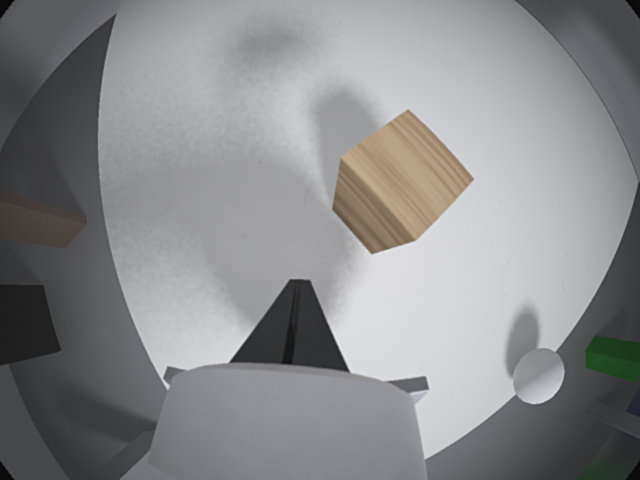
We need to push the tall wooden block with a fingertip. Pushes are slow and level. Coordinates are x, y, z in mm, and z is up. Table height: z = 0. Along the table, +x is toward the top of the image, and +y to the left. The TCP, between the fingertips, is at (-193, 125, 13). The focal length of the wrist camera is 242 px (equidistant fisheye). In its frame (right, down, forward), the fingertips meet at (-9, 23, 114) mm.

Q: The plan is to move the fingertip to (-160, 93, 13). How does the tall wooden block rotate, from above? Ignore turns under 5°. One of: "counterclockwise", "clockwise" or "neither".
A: neither

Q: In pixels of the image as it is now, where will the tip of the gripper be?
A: (366, 220)
